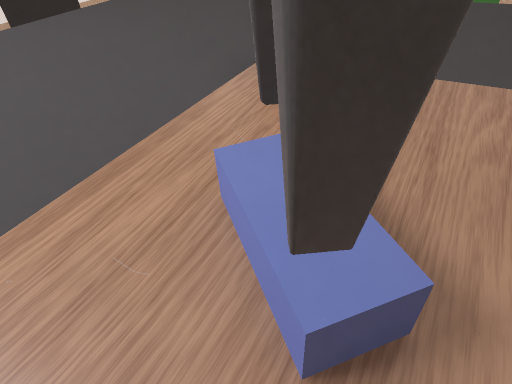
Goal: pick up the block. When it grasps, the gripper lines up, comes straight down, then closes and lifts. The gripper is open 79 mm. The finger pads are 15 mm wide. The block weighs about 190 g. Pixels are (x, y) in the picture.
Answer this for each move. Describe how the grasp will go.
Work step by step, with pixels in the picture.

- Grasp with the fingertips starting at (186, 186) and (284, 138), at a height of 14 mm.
Way in: clear.
The fingers overlap it by 21 mm from their tips.
They only catch its edge, so the first finger pushes it aside.
Answer: A finger catches its edge, and pushes it aside.
